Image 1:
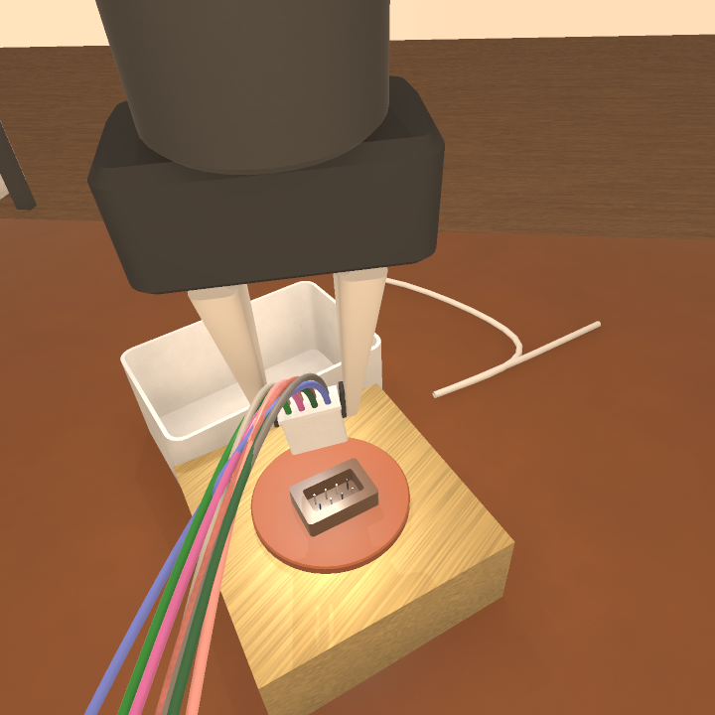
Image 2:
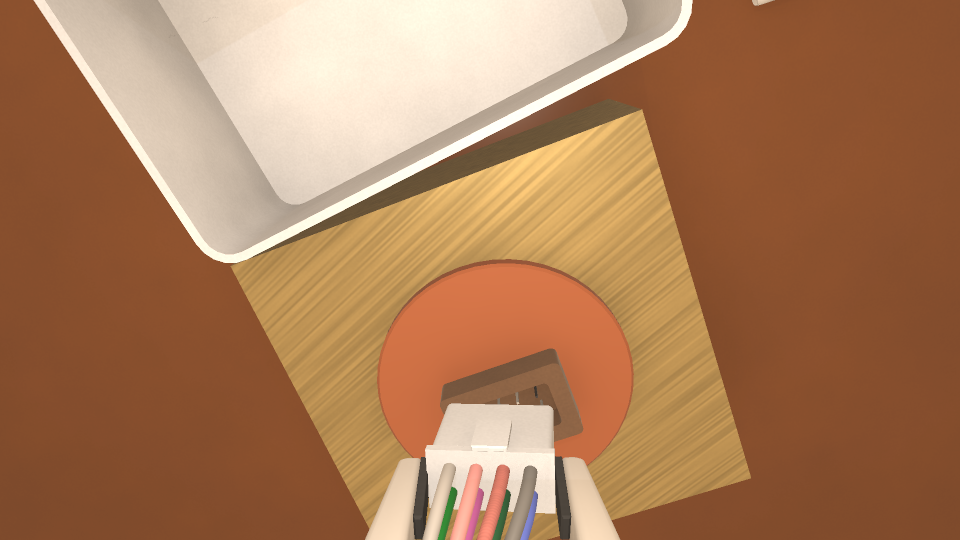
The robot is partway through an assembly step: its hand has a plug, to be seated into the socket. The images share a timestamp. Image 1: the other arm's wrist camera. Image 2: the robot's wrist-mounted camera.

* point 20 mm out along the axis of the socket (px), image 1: (330, 463)
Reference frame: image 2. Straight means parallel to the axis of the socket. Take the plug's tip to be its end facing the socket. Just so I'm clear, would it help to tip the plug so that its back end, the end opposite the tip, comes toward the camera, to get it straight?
No
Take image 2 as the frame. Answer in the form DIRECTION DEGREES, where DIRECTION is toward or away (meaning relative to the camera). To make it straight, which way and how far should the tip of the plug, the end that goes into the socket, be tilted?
toward 3.0
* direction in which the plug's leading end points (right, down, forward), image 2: [0.13, -0.27, 0.95]
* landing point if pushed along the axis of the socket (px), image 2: (498, 382)
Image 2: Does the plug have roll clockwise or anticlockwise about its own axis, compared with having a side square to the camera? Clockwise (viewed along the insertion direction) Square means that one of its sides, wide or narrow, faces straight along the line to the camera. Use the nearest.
anticlockwise
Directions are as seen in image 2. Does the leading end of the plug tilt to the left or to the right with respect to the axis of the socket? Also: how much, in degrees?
right, 6.8 deg
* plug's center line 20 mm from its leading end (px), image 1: (309, 407)
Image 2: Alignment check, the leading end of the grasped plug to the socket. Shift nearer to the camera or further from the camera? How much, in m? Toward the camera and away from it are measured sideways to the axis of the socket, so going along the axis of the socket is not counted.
further, 0.0119 m
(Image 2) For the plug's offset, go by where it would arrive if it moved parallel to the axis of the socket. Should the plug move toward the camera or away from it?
away
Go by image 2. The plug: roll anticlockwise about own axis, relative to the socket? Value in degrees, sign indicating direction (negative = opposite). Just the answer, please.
-18.1
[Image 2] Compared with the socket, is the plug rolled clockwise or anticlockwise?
clockwise
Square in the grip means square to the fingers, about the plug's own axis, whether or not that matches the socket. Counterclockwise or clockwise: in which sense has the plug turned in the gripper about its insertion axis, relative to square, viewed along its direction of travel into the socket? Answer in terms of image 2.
Counterclockwise
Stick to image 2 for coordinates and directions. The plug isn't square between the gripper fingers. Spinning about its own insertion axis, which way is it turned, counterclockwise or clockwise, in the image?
counterclockwise
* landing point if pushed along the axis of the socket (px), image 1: (323, 471)
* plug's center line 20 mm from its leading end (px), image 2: (491, 474)
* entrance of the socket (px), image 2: (512, 417)
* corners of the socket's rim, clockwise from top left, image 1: (301, 490), (350, 467), (365, 488), (314, 512)
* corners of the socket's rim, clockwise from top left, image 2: (460, 410), (547, 382), (563, 423), (478, 450)
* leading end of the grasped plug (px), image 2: (500, 429)
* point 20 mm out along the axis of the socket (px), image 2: (514, 456)
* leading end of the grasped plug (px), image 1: (318, 437)
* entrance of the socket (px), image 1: (333, 489)
